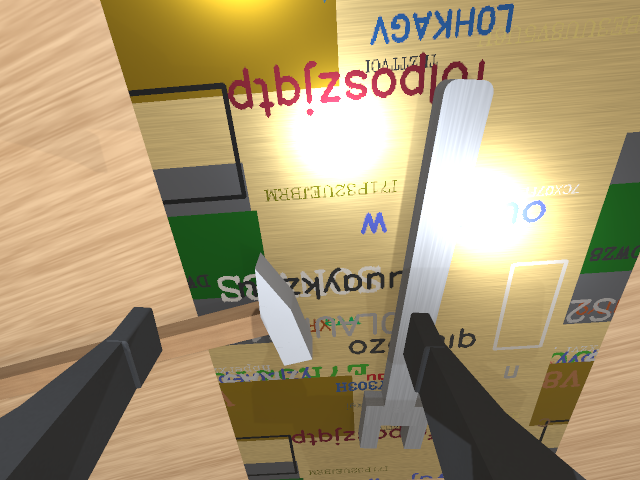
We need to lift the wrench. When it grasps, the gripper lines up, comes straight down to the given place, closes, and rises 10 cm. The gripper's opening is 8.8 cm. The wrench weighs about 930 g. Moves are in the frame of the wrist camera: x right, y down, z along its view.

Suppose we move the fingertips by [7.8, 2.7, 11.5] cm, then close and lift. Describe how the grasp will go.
It's held firmly, and lifts cleanly.

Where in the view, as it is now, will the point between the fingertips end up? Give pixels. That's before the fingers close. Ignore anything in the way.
[410, 323]

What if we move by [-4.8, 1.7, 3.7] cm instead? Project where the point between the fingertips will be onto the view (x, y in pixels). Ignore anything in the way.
[190, 346]

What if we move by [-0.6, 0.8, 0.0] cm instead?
[266, 354]

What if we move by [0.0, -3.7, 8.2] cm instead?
[299, 233]

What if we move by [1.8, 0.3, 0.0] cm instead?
[333, 341]
